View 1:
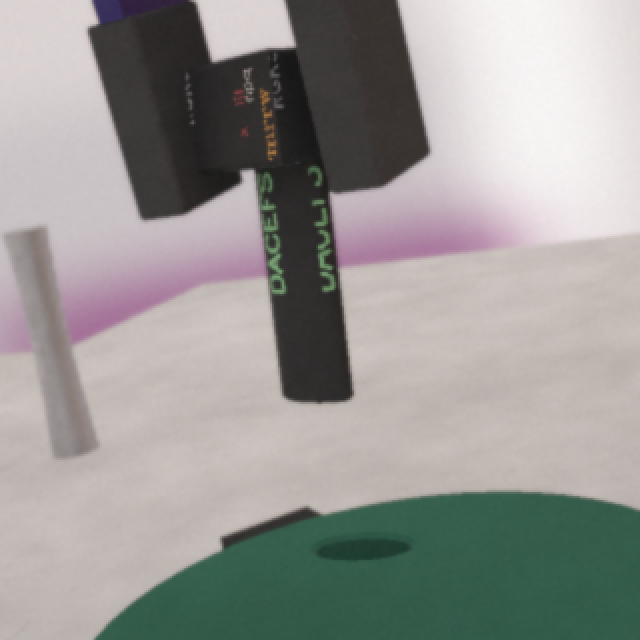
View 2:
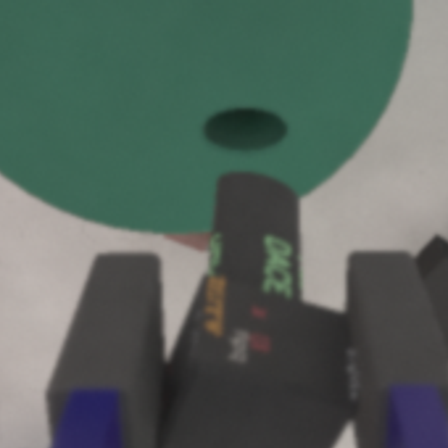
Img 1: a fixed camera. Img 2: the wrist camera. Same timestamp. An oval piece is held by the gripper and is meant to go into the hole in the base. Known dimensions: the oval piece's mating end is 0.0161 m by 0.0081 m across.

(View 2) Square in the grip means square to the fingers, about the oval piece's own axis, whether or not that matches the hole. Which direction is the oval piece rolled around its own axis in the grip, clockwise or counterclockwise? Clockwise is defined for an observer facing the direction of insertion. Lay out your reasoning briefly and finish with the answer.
Across its tip, its midline runs from [221, 178] to [295, 201]
Square in the fingers, that would run from [219, 189] to [297, 190]
So it's rolled about 20° clockwise
Answer: Clockwise

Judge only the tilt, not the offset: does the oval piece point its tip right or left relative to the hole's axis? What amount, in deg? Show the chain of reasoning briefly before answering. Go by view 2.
Tip at [258, 190]
50 mm back along its center line: [252, 395]
If it were straight, that would be at [260, 368]
The difference has a component of 8.8 px left
At about 7.34 px/mm, that's 8.8 / 7.34 = 1.2 mm
Its rear end leans asin(1.2 / 50) = 1° that way, so its tip points right
Answer: Right, 1 degree

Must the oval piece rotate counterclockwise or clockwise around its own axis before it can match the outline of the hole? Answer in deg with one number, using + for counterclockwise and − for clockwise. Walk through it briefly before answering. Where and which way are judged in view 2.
Across its tip, its midline runs from [221, 178] to [295, 201]
Matched to the hole, that would run from [219, 189] to [297, 190]
So it's rolled about 20° clockwise
Answer: 20

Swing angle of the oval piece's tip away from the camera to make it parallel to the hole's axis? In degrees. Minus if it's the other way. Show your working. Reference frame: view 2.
If it were straight, the oval piece would be seen about 29° from end-on
It's seen about 35° from end-on
Its rear end leans 35 - 29 = 6° away from the camera, so its tip points toward the camera
Answer: 6

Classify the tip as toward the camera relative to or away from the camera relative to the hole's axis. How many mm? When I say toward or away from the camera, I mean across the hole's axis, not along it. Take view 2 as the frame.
Toward, 0.7 mm
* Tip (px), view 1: [317, 398]
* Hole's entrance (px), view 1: [362, 545]
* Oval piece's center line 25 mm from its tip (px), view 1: [300, 253]
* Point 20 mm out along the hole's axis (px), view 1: [341, 436]
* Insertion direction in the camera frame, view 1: [0.19, 0.97, 0.17]
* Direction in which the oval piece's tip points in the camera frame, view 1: [0.12, 0.99, 0.09]
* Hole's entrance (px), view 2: [245, 131]
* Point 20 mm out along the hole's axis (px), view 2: [244, 175]
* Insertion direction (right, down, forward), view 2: [-0.04, -0.47, 0.88]
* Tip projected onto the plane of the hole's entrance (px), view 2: [257, 128]
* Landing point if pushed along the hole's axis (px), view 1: [347, 547]
